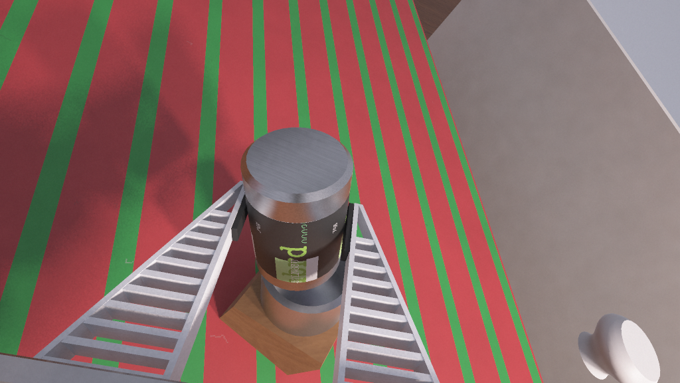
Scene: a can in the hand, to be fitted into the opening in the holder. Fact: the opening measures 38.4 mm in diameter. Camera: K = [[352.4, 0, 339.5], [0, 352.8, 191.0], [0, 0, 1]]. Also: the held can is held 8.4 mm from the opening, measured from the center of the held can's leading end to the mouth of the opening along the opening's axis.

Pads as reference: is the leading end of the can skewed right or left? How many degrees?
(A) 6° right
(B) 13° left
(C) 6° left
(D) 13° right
A

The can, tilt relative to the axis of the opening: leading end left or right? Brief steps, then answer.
Leading end at (298, 254)
50 mm back along its center line: (298, 172)
If it were straight, that would be at (311, 176)
The difference has a component of 14.4 px left
At about 2.92 px/mm, that's 14.4 / 2.92 = 4.9 mm
Its back end leans asin(4.9 / 50) = 6° that way, so its leading end points right
=> right

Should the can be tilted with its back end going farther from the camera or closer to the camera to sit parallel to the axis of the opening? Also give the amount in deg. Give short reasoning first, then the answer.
Leading end at (298, 254)
50 mm back along its center line: (298, 172)
If it were straight, that would be at (311, 176)
The difference has a component of 1.7 px farther from the camera
At about 2.06 px/mm, that's 1.7 / 2.06 = 0.8 mm
Its back end leans asin(0.8 / 50) = 1° that way, so its leading end points closer to the camera
=> closer, 1°

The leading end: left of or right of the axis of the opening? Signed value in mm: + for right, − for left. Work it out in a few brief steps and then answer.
Leading end at (298, 254), opening at (310, 266)
Gap along the axis ≈ 8.4 mm
Pushed straight in, it lands at (296, 264)
Its miss has a component of 13.9 px left
Scale that way ≈ 2.16 px/mm
Offset = 13.9 / 2.16 = 6.4 mm
=> -6.4

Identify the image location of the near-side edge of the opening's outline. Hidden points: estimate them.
(303, 305)

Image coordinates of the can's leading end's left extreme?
(261, 250)

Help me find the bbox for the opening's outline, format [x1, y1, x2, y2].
[268, 232, 350, 306]

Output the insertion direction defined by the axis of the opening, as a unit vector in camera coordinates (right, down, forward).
[-0.18, 0.67, 0.72]

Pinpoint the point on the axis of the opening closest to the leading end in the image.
(312, 257)
